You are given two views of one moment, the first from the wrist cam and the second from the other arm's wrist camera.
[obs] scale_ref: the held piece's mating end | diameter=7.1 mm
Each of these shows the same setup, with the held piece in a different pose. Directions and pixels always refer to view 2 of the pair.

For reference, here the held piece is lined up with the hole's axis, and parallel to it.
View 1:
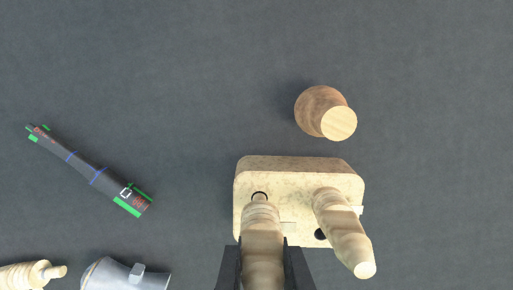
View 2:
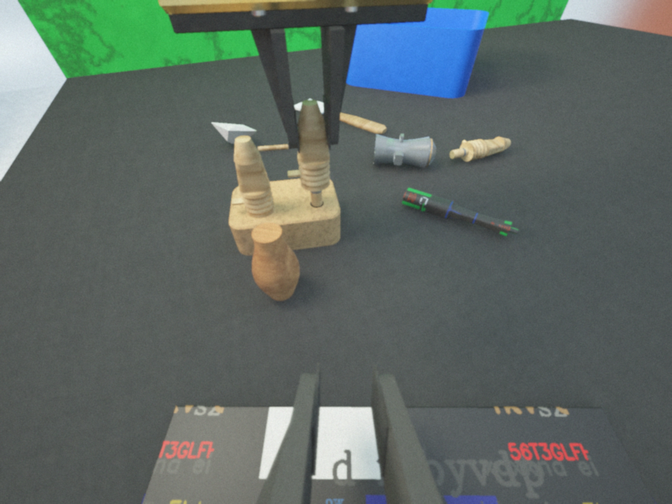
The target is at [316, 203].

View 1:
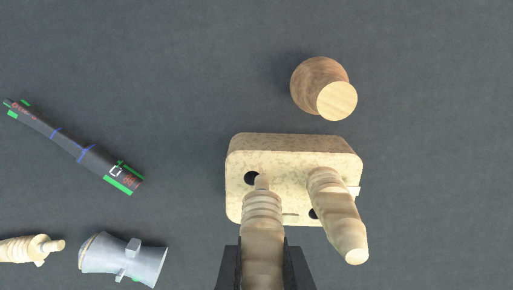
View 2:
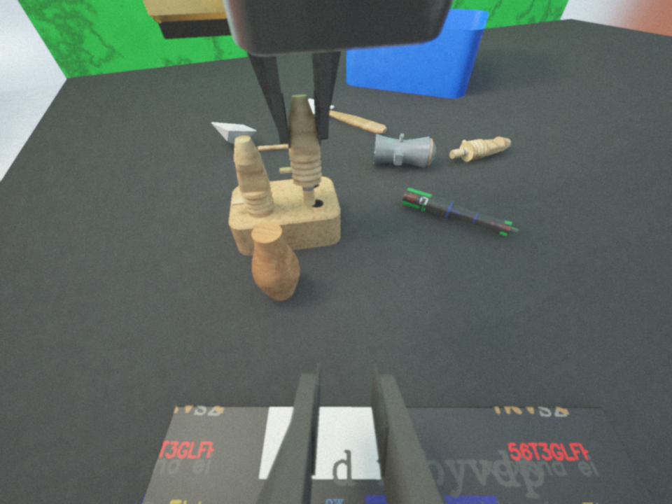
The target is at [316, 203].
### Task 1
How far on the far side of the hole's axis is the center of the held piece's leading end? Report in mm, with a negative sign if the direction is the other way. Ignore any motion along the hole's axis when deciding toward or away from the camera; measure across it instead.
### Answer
0
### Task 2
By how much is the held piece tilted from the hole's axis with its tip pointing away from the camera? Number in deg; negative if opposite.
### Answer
-11
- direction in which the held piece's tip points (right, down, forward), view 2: [0.03, 0.81, 0.59]
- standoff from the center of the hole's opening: 1 mm

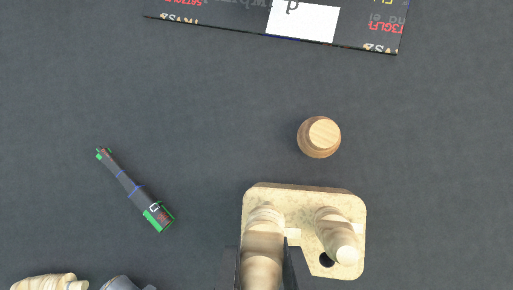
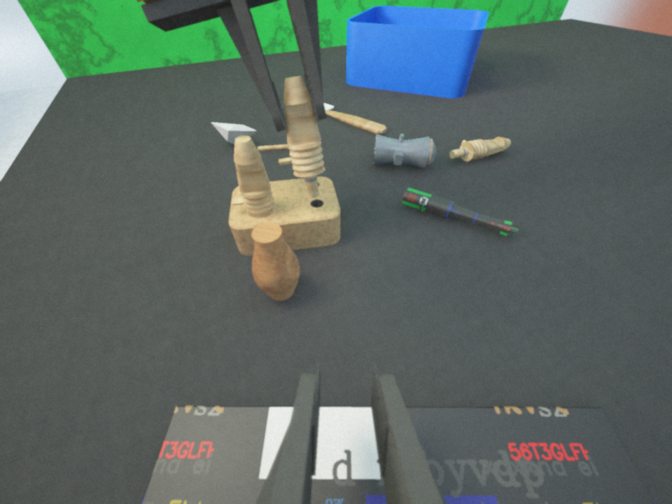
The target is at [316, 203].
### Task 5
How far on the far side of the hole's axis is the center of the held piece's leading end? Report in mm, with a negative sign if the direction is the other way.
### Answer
-7
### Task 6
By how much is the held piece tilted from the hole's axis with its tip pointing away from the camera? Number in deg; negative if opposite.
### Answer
-12
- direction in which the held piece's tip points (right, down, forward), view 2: [0.11, 0.81, 0.58]
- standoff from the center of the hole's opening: 11 mm

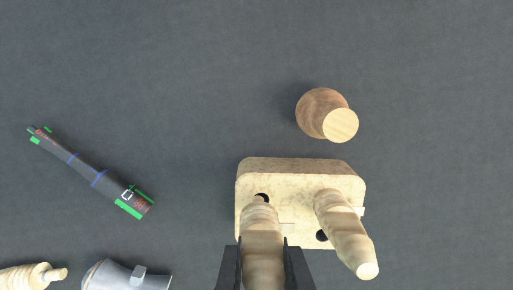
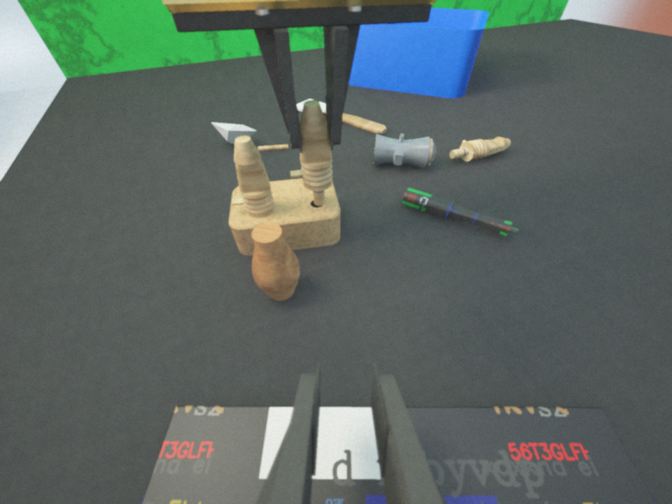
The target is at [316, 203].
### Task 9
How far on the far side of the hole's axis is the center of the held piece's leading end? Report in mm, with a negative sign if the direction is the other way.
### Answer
+1
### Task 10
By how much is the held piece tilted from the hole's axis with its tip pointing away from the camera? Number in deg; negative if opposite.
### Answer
+2
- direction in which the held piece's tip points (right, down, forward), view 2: [0.02, 0.65, 0.76]
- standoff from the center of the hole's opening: 0 mm

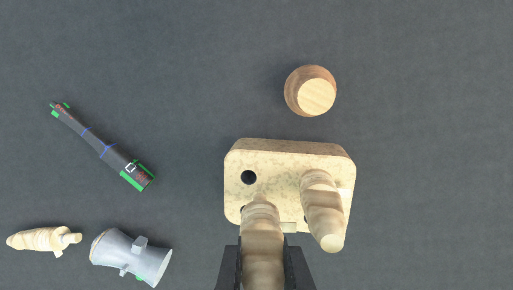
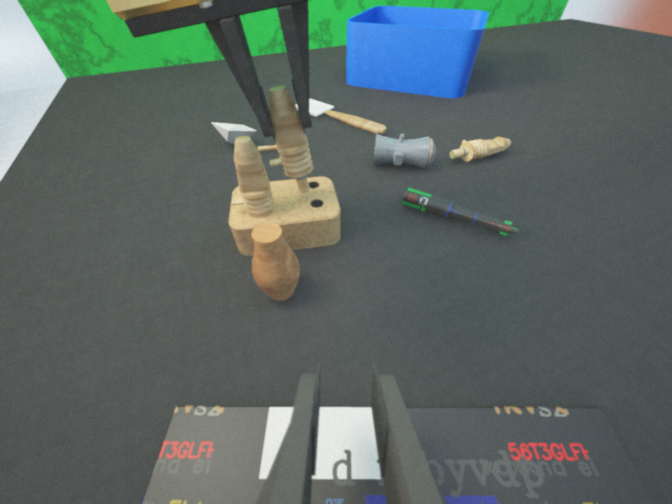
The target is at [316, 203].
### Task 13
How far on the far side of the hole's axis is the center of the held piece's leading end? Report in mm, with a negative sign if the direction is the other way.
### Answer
+9
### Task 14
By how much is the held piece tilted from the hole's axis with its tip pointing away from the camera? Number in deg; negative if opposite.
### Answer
0
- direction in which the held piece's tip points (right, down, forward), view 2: [0.14, 0.66, 0.74]
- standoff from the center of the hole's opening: 5 mm
